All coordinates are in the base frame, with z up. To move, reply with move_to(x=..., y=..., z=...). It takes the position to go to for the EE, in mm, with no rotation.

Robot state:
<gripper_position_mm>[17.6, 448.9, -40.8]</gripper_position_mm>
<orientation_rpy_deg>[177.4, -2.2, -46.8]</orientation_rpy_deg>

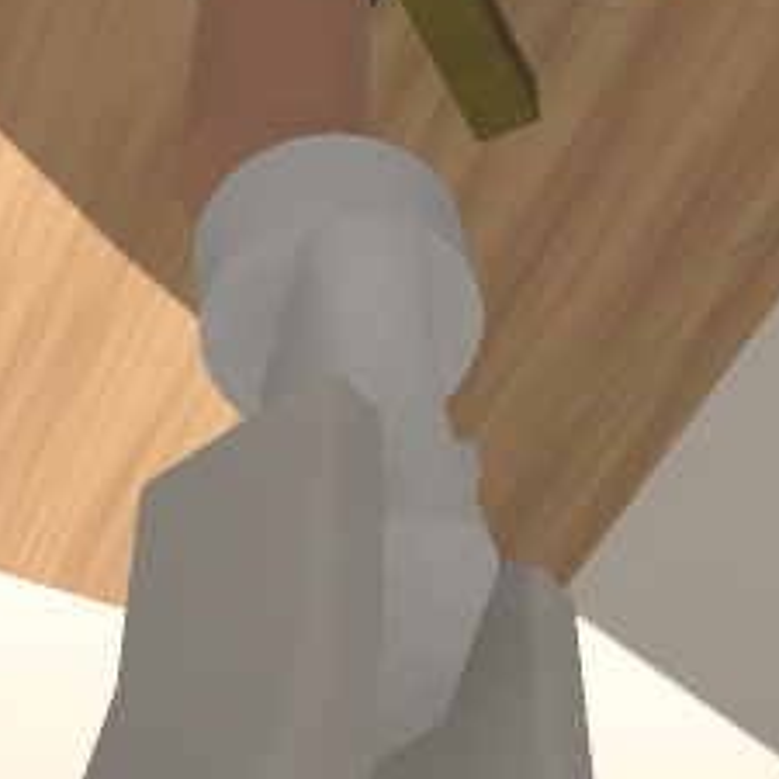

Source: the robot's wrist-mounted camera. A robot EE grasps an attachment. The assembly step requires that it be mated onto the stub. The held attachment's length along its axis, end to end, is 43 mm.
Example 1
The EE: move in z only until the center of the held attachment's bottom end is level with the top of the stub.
move_to(x=17.6, y=448.9, z=-51.6)
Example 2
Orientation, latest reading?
[177.4, -2.2, -46.8]
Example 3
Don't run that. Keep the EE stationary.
move_to(x=17.6, y=448.9, z=-40.8)
